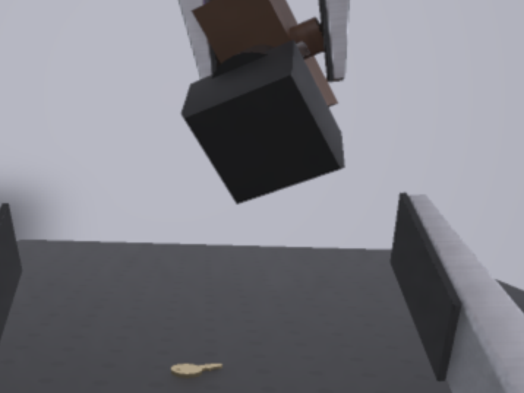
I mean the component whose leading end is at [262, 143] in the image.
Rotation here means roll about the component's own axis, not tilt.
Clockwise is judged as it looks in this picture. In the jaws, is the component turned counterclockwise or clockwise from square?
Counterclockwise
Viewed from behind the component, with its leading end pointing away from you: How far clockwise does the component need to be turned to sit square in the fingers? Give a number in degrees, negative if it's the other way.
-19
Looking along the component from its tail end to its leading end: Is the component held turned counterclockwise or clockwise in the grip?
Clockwise
